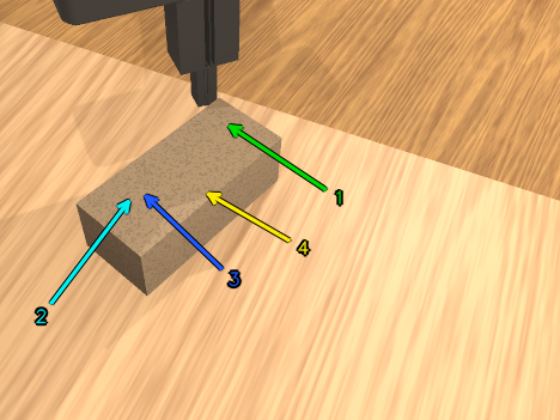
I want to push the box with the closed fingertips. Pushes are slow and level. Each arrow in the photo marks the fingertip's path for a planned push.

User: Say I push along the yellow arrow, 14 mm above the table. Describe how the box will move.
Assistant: It slides, and turns counterclockwise by about 10° (seen from above).
